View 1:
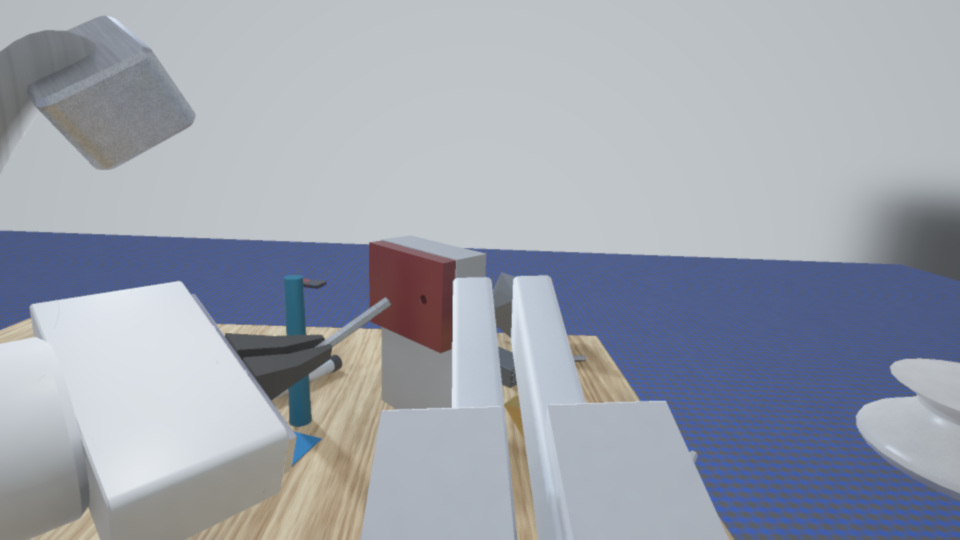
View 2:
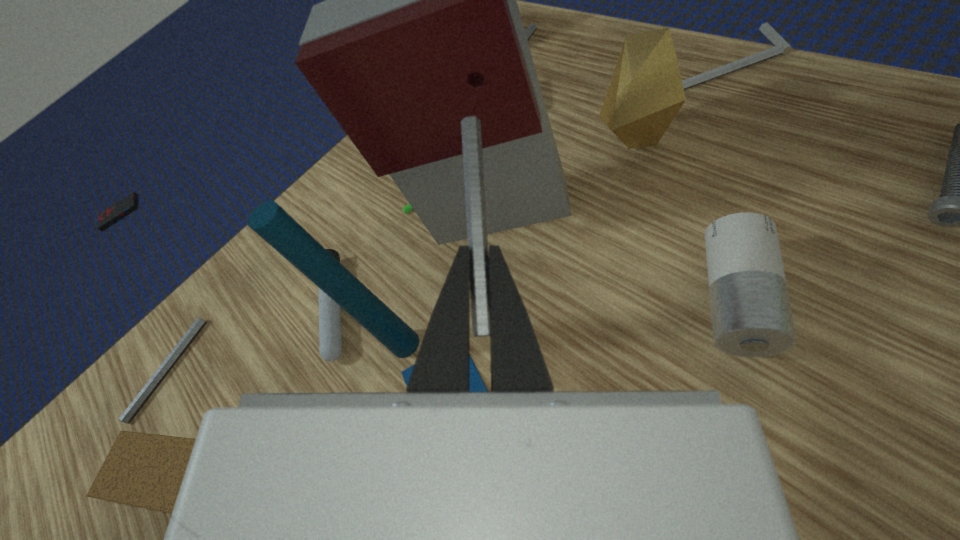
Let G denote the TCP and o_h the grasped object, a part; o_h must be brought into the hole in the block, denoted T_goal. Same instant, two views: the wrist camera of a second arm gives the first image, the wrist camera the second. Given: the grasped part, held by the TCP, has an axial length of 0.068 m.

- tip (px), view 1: [388, 301]
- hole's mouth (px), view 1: [423, 300]
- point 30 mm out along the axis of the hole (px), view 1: [383, 310]
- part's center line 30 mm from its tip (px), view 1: [345, 331]
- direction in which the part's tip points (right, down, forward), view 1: [0.70, -0.53, 0.48]
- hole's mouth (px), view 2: [476, 80]
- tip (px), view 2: [470, 119]
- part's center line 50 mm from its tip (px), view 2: [479, 276]
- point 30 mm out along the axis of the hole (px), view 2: [476, 137]
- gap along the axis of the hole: 26.9 mm
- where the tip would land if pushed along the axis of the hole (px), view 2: [471, 69]
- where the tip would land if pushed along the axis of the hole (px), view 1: [422, 292]
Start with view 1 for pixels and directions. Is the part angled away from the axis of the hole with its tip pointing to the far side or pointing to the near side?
near side
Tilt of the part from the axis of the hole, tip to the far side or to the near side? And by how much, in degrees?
near side, 16°
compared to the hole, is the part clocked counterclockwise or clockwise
clockwise
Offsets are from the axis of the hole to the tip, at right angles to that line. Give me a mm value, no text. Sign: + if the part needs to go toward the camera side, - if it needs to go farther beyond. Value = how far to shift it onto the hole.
-1.7
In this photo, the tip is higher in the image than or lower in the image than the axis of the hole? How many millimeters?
higher, 4.4 mm
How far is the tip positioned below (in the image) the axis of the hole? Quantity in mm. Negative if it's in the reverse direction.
-4.4
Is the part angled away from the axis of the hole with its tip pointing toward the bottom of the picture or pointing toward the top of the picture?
up
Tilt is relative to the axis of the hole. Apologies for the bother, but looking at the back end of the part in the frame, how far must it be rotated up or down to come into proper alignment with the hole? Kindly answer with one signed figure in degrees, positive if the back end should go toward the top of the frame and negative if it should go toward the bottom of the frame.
+21°
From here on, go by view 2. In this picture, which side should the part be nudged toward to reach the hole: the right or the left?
It should be nudged toward the right.
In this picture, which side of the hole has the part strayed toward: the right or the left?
It has strayed toward the left.
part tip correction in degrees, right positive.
3
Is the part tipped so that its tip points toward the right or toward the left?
Its tip points toward the left.
